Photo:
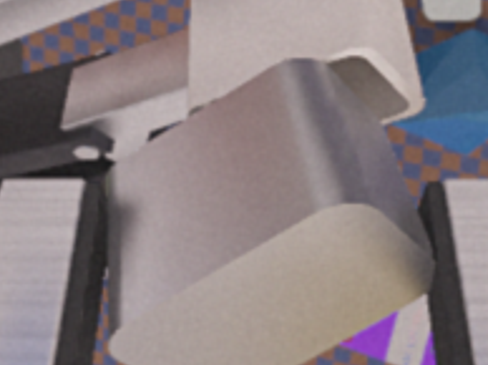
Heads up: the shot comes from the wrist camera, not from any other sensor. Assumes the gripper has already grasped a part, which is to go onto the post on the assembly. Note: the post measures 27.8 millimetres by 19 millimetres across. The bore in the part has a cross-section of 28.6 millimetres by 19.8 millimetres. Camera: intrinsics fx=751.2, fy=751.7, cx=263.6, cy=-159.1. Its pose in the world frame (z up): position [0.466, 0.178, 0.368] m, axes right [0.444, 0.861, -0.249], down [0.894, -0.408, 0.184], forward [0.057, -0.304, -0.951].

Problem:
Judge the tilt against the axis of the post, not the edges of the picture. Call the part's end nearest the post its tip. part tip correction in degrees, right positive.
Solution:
9

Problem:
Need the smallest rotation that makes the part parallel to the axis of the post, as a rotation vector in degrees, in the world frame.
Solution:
[11, 4, -7]

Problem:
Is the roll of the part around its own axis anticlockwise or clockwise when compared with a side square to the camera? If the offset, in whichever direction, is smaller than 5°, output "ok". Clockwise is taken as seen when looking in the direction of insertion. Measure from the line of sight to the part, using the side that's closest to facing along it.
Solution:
Anticlockwise

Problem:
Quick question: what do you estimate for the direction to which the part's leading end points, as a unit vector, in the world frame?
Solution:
[-0.49, -0.22, -0.84]

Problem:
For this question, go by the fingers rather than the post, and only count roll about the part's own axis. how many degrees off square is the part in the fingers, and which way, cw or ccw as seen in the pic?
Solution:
33° ccw

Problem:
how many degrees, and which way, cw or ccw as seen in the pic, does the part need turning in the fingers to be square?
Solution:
33° cw

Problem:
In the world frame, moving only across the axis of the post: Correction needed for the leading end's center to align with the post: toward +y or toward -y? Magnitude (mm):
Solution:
+y, 7.4 mm

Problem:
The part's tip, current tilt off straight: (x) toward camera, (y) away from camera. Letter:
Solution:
y

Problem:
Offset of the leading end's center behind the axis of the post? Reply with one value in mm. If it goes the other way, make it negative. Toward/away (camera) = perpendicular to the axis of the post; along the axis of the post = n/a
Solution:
+0.8
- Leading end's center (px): (247, 155)
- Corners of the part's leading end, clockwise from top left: (87, 178), (306, 42), (395, 134), (199, 251)
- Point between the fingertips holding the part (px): (264, 196)
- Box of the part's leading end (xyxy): [87, 42, 395, 251]
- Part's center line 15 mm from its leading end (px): (272, 270)
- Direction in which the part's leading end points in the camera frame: [-0.20, -0.50, 0.84]
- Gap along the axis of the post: 5.2 mm
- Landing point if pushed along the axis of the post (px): (246, 117)
